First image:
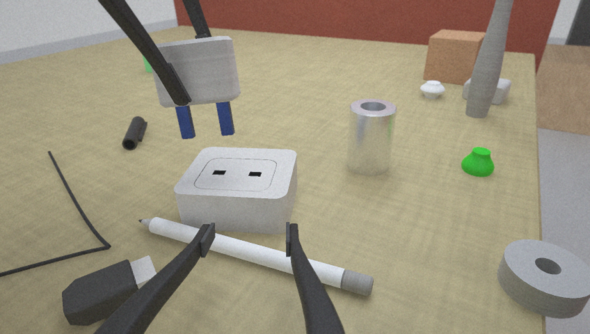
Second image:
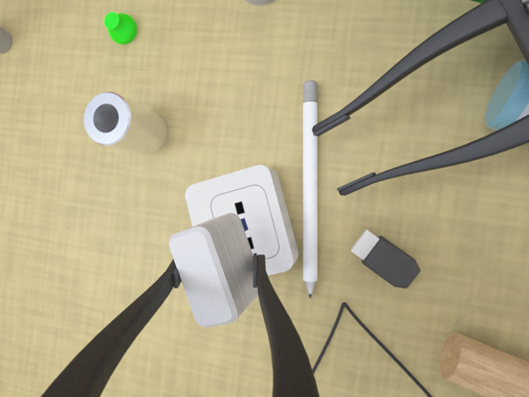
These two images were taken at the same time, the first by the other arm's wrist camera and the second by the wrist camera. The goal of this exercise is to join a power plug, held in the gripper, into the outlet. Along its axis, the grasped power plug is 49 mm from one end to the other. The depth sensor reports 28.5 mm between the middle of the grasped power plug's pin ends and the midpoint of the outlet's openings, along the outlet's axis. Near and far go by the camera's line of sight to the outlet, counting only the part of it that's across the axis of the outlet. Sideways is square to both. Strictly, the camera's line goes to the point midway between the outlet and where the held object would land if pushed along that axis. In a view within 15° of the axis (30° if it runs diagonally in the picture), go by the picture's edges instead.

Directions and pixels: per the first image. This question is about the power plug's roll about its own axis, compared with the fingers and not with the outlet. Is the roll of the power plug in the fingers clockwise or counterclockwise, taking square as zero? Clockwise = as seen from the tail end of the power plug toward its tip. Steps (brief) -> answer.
Across its tip, its midline runs from (183, 138) to (234, 134)
Square in the fingers, that would run from (188, 136) to (230, 136)
So it's rolled about 20° counterclockwise
=> counterclockwise
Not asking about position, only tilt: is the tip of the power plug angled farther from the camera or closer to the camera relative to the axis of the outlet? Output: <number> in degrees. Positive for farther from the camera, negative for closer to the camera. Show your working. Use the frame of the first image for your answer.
If it were straight, the power plug would be seen about 65° from end-on
It's seen about 78° from end-on
Its tail end leans 78 - 65 = 13° farther from the camera, so its tip points closer to the camera
=> -13
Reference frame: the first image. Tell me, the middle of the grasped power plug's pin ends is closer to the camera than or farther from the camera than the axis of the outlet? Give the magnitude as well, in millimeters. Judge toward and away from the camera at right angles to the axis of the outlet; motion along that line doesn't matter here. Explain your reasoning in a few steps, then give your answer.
The first image: tip at (208, 136), outlet at (237, 173)
The second image: tip at (250, 244), outlet at (244, 225)
Let g be the gap along the axis, d the offset away from the first image's camera, and s the offset to the right in the first image
s ≈ -12.6 mm
In the first image it looks 21.5 mm out along the axis: 0.86 g + 0.51 d + 0.02 s = 21.5
In the second image it looks -0.5 mm out along the axis: 0.29 g + 0.9 d + 0.32 s = -0.5
Solving: g = 28.4 mm, d = -5.2 mm
=> closer, 5.2 mm
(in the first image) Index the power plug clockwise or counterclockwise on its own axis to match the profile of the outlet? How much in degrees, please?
clockwise, 3°
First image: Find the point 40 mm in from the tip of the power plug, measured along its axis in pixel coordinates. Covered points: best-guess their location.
(193, 59)
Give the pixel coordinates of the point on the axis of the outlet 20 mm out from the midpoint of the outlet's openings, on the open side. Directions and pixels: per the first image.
(233, 143)
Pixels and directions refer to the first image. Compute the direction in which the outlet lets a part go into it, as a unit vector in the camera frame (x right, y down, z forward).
[0.03, 0.86, 0.51]
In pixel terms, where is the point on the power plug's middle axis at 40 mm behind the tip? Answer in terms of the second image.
(211, 271)
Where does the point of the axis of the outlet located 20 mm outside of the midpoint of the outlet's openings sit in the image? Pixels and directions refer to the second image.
(234, 228)
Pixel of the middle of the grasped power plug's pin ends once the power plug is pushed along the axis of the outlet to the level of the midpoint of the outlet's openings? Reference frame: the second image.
(263, 238)
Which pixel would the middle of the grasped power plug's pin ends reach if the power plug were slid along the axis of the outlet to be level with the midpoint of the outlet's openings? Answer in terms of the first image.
(216, 181)
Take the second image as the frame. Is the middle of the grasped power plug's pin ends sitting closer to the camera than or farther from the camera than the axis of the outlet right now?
closer
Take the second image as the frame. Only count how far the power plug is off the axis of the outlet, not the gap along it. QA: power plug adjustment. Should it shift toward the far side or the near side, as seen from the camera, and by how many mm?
Far side, 8.1 mm
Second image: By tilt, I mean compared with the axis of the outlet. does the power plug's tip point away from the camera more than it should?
no
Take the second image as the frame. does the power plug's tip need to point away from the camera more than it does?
yes
